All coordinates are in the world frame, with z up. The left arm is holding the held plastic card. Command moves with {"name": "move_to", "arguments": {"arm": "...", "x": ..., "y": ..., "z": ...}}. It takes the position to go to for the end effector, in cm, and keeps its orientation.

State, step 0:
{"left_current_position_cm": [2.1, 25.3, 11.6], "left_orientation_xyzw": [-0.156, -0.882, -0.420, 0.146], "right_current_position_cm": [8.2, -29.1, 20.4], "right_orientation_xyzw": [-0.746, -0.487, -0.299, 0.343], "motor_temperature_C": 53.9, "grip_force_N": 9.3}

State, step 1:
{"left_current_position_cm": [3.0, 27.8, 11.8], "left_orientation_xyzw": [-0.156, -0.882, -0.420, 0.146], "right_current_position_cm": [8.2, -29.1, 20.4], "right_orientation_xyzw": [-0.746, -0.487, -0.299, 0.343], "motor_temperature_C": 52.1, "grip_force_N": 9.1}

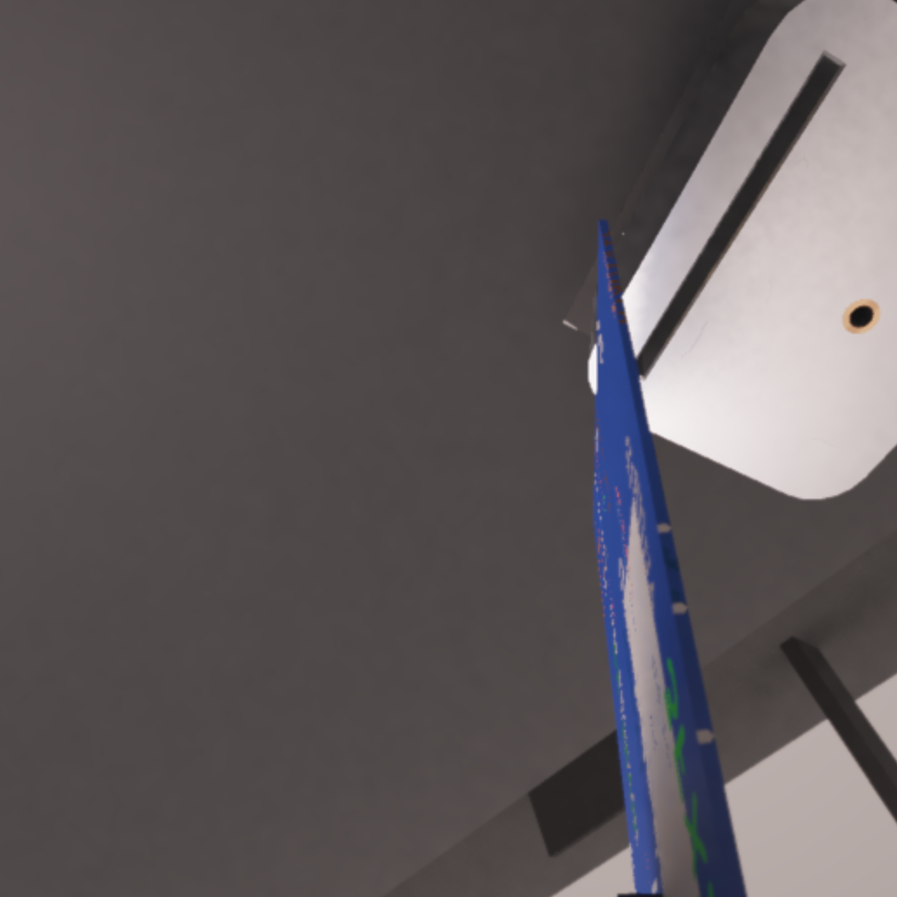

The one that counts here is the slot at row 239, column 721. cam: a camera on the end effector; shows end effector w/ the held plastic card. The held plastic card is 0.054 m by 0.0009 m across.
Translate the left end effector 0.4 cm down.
{"name": "move_to", "arguments": {"arm": "left", "x": 3.0, "y": 27.8, "z": 11.4}}
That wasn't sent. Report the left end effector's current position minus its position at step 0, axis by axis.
[0.9, 2.5, 0.2]
